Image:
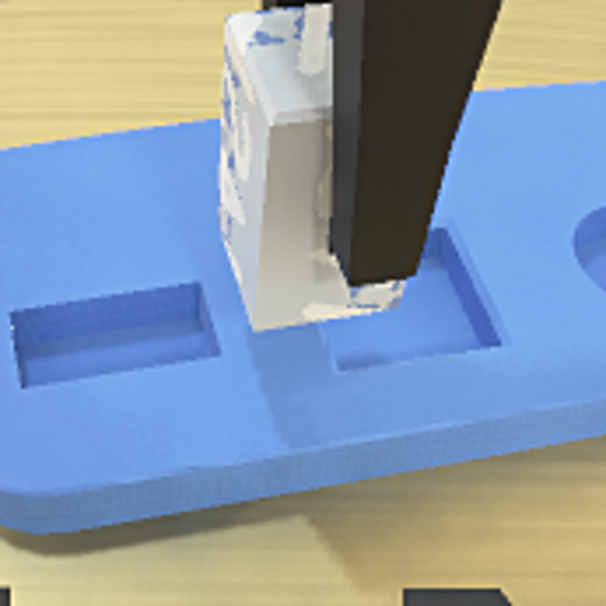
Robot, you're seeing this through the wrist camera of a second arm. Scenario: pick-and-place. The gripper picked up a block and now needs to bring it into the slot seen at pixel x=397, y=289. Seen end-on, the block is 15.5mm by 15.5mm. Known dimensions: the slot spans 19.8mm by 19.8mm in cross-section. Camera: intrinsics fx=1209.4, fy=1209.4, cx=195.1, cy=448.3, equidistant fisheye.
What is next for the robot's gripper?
Swing the block's tail end 3° away from the camera, pivoting on its lower end. Shift the block 10.4 mm right and 9.3 mm away from the camera. Then slide it straight in.

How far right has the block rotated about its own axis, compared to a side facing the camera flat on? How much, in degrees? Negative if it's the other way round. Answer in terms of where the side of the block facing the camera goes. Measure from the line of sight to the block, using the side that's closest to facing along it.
21
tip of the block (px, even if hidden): (305, 267)
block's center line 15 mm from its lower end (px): (318, 165)
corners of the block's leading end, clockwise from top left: (225, 229), (349, 211), (389, 308), (257, 329)
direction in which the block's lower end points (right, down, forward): [-0.01, 0.54, 0.84]
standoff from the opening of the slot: 10.8 mm
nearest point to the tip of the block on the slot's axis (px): (409, 223)
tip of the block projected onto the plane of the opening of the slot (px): (298, 334)
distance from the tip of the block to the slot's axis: 13.9 mm
